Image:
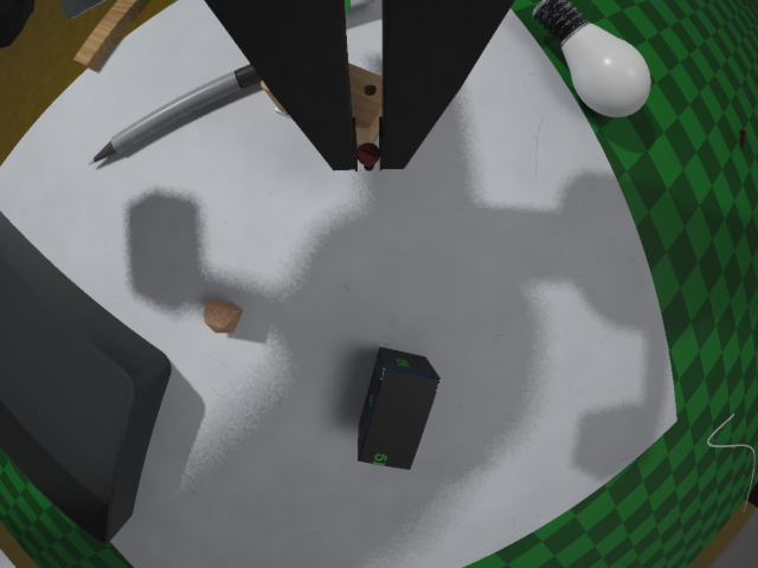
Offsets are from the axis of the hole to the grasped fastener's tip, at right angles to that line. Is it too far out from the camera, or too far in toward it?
Too far in toward the camera, 34 mm.

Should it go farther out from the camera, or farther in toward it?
Farther out from the camera, 34 mm.

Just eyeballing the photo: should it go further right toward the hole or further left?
It should go further right.

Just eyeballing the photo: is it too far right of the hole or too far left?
It's too far left.
